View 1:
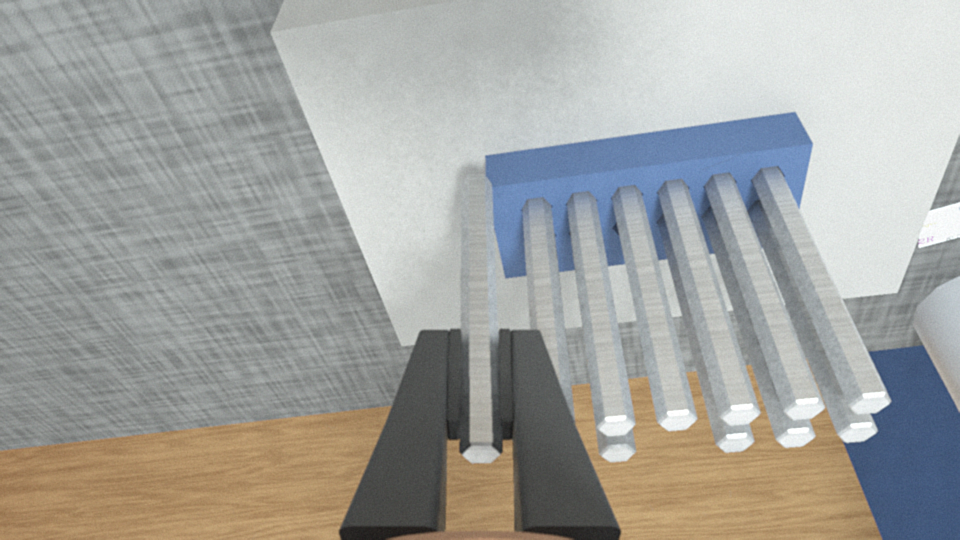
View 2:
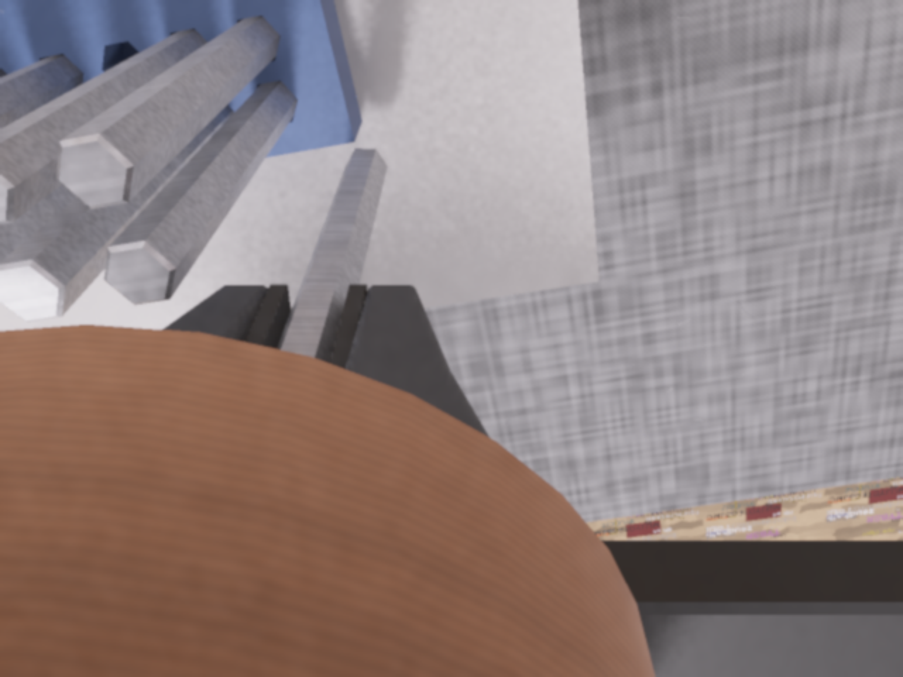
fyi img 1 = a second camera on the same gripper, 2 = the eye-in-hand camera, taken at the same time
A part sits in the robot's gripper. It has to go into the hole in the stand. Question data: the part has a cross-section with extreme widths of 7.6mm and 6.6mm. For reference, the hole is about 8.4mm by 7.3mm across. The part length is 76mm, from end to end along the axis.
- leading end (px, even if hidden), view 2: [366, 165]
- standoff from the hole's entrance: 2.4 mm

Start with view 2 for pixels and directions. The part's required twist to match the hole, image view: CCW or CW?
CCW

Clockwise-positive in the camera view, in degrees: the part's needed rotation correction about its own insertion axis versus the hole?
-9.9°

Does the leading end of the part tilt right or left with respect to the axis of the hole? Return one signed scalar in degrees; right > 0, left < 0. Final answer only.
0.8

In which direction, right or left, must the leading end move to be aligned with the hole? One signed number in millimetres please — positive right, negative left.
-40.6

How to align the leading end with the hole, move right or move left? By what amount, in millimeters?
left, 40.6 mm
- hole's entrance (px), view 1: [627, 226]
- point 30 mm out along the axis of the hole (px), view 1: [646, 311]

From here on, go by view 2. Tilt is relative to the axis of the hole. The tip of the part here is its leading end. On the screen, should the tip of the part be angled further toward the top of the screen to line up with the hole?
No

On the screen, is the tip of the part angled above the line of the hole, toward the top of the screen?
Yes
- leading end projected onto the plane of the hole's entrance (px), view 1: [476, 177]
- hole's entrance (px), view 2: [124, 65]
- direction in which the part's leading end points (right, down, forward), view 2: [0.01, -0.55, 0.84]
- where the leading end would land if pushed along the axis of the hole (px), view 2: [368, 161]
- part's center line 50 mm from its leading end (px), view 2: [322, 308]
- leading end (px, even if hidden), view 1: [476, 183]
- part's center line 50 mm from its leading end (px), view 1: [479, 338]

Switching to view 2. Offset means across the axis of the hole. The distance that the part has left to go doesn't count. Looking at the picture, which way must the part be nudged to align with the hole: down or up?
Up

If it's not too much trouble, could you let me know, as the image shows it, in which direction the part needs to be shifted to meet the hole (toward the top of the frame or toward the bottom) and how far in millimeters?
Toward the top of the frame, 16.7 mm
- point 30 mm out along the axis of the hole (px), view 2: [42, 112]
